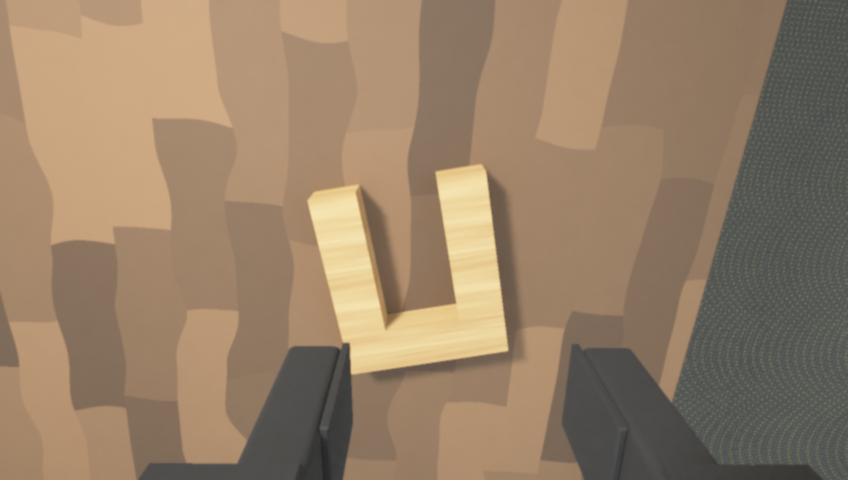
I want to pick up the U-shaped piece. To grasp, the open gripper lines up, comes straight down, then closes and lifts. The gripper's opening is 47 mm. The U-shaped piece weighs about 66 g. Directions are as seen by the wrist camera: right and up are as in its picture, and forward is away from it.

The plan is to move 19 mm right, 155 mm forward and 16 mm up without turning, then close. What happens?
It's held firmly, and lifts cleanly.

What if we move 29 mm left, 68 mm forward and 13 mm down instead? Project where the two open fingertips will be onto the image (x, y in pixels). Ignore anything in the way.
(299, 365) and (431, 366)

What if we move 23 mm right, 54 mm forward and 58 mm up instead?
(447, 160) and (589, 162)

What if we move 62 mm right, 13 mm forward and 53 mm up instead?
(614, 150) and (803, 153)

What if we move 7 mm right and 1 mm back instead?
(382, 384) and (598, 385)
